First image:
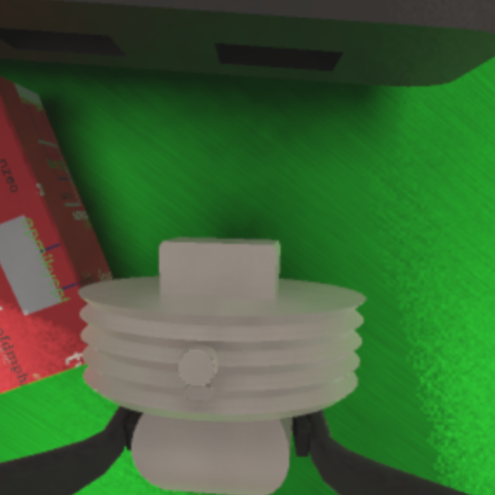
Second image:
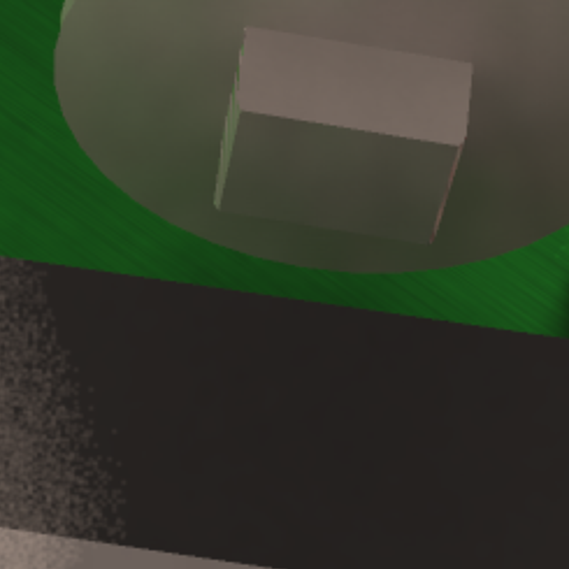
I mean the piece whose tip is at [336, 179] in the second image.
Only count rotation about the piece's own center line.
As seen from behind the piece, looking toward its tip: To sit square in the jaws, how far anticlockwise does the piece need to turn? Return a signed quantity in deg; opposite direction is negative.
-5.1
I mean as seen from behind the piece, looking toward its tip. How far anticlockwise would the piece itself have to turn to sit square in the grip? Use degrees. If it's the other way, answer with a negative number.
-5.1
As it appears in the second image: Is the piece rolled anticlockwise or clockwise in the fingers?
Clockwise
